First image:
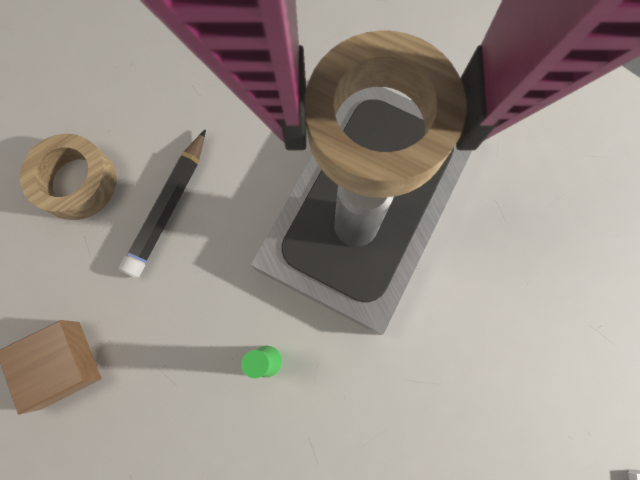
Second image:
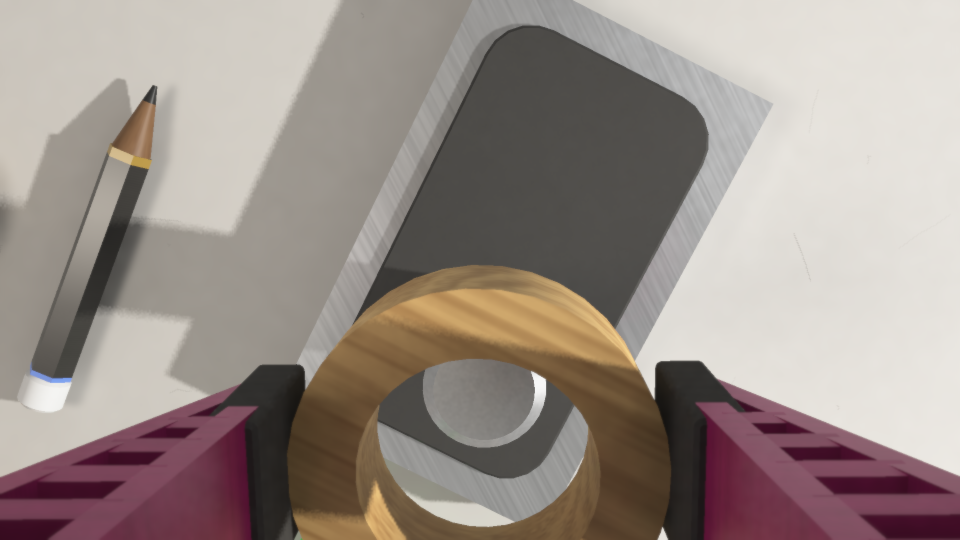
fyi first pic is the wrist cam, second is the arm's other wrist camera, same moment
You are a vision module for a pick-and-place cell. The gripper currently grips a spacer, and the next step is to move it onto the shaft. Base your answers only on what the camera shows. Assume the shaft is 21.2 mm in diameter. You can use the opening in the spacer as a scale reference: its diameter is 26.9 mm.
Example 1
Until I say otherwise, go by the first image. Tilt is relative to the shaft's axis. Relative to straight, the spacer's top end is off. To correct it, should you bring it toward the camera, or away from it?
away

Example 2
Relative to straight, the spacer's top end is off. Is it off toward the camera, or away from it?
toward

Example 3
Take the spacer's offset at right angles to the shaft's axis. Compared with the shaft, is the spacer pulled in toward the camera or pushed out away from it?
Pushed out

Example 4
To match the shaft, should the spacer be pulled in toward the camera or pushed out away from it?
Pulled in
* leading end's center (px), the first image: [379, 128]
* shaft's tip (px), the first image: [366, 187]
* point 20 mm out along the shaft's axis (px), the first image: [372, 166]
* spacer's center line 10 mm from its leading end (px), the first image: [382, 113]
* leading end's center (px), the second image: [482, 427]
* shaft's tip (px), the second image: [484, 390]
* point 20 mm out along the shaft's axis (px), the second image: [482, 426]
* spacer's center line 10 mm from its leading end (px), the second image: [479, 457]
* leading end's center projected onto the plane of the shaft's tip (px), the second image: [486, 361]
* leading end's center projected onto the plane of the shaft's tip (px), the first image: [367, 174]

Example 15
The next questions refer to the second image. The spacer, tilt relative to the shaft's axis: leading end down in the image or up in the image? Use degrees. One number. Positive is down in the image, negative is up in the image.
-2
